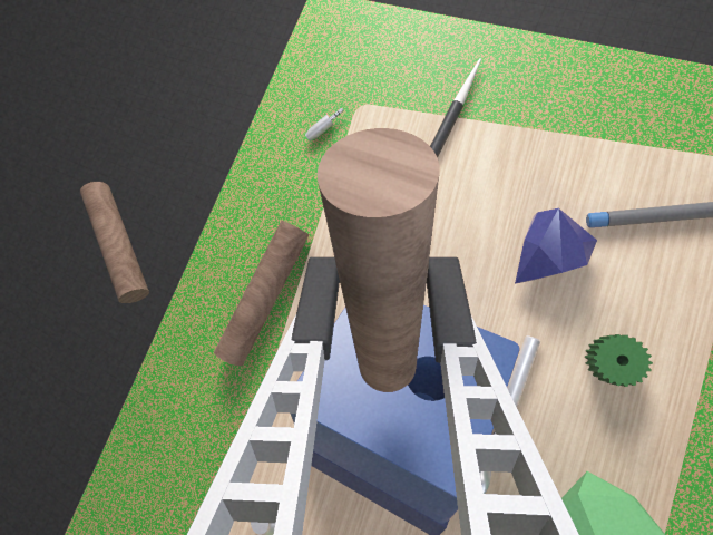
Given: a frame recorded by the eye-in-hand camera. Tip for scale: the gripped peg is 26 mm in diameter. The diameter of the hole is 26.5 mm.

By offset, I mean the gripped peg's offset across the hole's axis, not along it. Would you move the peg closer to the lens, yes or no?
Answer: No

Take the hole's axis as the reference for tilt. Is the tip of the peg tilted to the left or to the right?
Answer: The tip is tilted to the right.

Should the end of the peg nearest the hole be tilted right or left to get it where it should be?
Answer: left

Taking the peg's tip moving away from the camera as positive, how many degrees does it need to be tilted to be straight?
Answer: -8°

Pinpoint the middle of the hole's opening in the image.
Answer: [430, 377]

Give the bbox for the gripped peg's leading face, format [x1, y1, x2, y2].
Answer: [359, 337, 415, 392]

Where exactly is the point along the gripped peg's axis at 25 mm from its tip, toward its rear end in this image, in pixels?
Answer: [386, 343]

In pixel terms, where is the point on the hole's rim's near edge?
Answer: [426, 400]

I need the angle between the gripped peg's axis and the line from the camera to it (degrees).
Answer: 20

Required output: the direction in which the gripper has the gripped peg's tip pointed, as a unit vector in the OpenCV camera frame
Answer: [0.10, 0.51, 0.85]

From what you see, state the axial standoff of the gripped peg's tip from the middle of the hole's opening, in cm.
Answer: 4.14

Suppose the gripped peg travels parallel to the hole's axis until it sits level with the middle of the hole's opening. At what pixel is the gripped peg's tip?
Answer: [383, 399]
